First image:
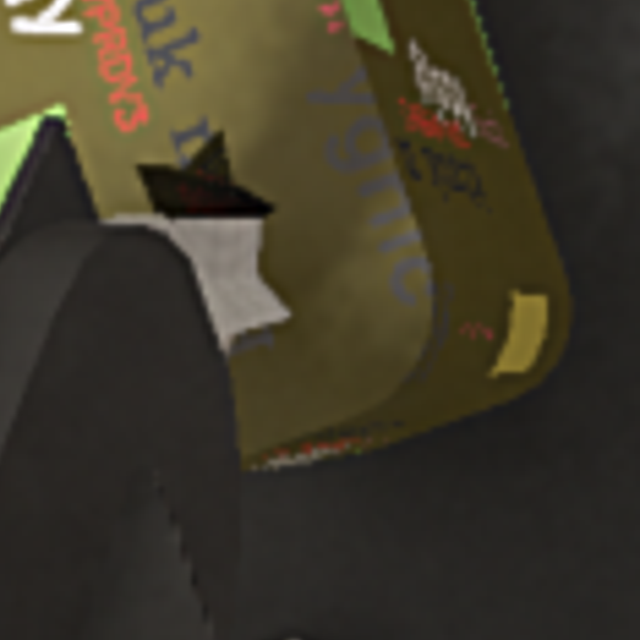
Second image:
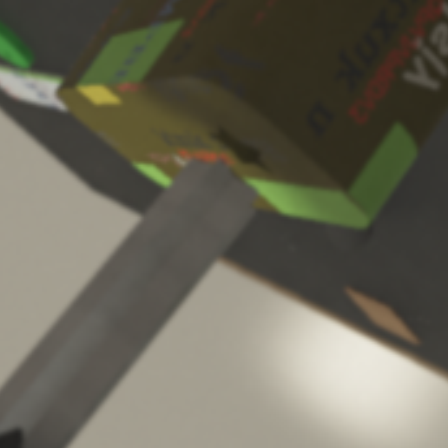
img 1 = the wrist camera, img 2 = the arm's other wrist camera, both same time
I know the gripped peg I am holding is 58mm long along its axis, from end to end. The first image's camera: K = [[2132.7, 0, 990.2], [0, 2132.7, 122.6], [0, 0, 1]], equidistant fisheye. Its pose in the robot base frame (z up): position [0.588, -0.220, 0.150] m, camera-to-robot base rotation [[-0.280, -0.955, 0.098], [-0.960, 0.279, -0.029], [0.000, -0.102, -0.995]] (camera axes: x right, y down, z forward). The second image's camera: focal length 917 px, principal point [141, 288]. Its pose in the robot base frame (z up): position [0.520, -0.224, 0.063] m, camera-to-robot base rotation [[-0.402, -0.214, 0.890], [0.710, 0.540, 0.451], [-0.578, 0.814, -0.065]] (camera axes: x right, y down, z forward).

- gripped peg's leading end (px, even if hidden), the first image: [213, 287]
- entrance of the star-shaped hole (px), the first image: [197, 211]
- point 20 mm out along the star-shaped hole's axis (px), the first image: [45, 183]
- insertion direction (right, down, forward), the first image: [0.00, 0.10, 0.99]
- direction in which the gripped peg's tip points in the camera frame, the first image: [-0.15, 0.04, 0.99]
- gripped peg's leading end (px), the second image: [230, 179]
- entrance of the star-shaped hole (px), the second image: [240, 149]
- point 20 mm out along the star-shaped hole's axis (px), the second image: [131, 302]
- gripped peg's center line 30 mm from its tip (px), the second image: [40, 413]
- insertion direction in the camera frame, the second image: [0.58, -0.81, 0.07]
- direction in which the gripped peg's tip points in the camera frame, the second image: [0.62, -0.76, 0.21]
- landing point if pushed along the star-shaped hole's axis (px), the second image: [255, 145]
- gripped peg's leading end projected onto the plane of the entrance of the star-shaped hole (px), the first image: [241, 290]
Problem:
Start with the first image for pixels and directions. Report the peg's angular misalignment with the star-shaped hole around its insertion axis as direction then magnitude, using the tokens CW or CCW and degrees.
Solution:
CW 21
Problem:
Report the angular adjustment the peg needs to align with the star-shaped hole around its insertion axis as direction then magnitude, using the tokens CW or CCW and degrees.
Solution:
CCW 21
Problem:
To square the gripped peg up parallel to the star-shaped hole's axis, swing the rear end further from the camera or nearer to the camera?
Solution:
further
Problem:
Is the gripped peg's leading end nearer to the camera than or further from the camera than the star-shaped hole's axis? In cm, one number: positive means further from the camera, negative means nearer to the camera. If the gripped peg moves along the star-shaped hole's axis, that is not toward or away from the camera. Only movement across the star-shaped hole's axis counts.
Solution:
-0.31
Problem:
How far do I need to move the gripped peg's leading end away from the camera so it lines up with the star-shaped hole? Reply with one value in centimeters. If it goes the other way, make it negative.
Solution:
+0.31
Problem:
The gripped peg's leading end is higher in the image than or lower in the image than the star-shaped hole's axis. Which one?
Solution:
lower
